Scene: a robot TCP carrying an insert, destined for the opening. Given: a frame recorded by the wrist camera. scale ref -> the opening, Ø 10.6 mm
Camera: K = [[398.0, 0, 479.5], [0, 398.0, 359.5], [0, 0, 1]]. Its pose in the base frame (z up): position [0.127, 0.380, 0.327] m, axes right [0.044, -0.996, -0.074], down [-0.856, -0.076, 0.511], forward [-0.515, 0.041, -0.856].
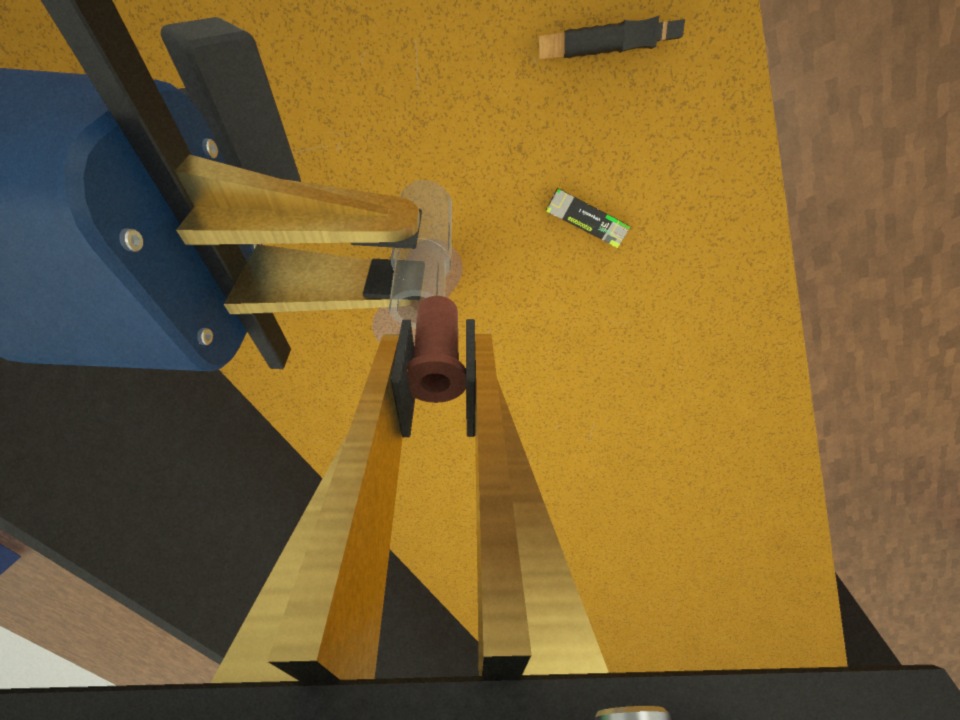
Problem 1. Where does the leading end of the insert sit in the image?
(437, 311)
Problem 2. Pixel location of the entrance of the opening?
(416, 310)
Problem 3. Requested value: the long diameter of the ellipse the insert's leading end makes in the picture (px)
40 px
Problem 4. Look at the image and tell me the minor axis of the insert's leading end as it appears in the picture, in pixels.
31 px
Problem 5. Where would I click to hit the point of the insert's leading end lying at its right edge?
(457, 313)
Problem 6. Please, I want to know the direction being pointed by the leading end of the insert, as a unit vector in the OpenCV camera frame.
[-0.05, -0.73, 0.68]
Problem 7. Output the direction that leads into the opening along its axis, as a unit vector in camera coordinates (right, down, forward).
[-0.03, -0.80, 0.59]
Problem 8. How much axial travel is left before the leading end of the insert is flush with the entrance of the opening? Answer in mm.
9.9 mm
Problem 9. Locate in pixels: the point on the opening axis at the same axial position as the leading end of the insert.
(414, 338)
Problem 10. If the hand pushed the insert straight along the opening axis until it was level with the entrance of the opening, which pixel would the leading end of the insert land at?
(438, 282)
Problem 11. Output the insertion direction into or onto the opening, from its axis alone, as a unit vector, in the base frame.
[0.38, 0.12, -0.92]
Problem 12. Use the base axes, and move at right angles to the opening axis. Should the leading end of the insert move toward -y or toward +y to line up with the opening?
+y
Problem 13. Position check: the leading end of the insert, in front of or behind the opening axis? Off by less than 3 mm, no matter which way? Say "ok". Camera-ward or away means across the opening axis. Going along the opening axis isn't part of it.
In front
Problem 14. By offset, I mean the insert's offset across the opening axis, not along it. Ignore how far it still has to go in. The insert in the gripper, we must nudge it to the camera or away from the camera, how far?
Away from the camera, 10.6 mm.
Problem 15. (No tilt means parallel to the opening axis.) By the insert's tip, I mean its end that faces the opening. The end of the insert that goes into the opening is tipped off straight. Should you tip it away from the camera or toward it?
toward
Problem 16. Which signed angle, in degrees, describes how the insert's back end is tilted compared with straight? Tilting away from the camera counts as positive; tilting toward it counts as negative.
-7°
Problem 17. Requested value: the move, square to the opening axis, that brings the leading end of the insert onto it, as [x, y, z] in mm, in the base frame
[-9.3, 6.5, -3.0]
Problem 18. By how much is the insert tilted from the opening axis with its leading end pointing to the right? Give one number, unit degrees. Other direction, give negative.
0
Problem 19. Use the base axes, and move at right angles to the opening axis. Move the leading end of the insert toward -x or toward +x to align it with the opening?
-x
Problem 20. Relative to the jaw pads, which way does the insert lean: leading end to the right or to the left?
Left
